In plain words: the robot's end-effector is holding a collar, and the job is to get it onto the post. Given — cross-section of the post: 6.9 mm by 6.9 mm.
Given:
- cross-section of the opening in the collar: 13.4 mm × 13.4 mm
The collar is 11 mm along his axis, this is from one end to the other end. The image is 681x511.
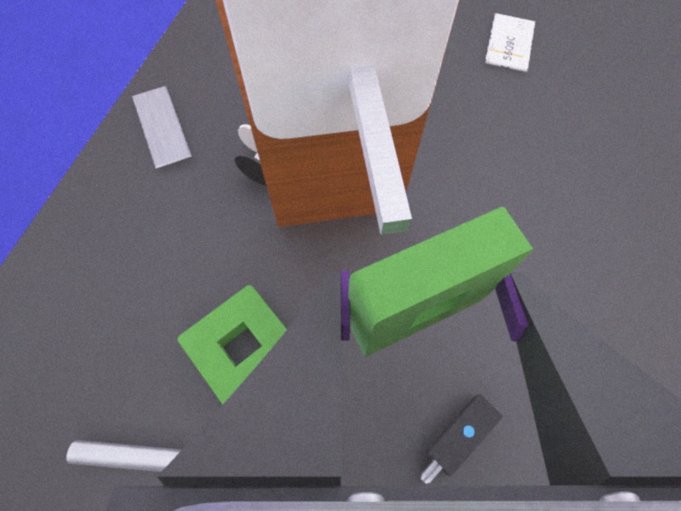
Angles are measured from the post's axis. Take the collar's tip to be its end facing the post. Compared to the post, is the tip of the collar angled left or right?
Left.

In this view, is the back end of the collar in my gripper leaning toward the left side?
No

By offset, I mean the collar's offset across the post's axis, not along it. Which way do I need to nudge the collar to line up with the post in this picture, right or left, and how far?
Left, 2.5 mm

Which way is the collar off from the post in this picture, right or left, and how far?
Right, 2.5 mm

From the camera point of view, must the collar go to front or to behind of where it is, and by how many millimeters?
To front, 3.1 mm

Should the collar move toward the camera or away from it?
toward

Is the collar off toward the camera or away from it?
away

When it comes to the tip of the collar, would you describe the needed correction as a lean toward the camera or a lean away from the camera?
Away

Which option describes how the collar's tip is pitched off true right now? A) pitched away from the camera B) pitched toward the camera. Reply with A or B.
B

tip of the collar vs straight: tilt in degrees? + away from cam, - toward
-3°
